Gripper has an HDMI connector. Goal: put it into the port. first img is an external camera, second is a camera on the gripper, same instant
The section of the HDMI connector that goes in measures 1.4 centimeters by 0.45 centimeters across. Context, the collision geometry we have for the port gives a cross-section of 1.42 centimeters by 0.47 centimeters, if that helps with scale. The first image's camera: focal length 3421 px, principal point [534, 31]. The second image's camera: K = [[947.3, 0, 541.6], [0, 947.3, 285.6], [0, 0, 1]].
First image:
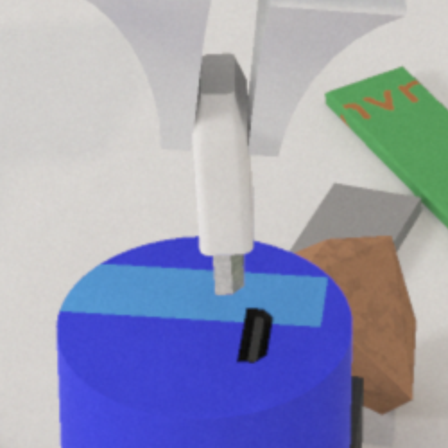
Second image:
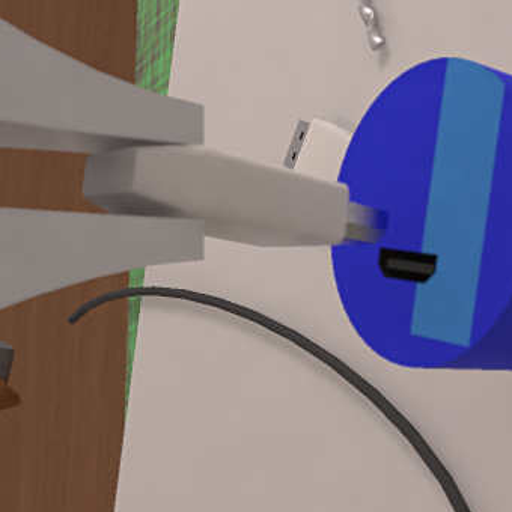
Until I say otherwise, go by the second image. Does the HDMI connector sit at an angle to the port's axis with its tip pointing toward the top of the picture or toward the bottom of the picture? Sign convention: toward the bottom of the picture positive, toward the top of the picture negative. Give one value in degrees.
+3
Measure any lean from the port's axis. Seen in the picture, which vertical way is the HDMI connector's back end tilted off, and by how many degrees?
Up, 3°
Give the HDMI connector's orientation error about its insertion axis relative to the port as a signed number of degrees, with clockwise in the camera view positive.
-6°
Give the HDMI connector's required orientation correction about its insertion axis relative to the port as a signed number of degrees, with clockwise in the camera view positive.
6°
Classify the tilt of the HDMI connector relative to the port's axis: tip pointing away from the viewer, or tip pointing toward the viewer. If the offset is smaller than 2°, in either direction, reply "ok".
away
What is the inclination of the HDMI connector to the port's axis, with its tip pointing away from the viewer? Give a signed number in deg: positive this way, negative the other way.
+3
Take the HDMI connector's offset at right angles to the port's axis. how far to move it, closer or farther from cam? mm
farther, 1.7 mm
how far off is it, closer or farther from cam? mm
closer, 1.7 mm
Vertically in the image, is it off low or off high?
High
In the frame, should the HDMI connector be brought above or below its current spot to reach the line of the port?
Below
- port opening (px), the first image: [256, 335]
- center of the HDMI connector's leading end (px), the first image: [230, 270]
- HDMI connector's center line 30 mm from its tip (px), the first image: [220, 109]
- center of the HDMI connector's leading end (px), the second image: [356, 229]
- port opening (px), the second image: [406, 265]
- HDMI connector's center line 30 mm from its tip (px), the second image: [160, 184]
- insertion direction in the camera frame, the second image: [0.67, 0.08, 0.74]
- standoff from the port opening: 11.4 mm
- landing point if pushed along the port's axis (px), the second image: [416, 238]
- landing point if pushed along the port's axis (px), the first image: [230, 327]
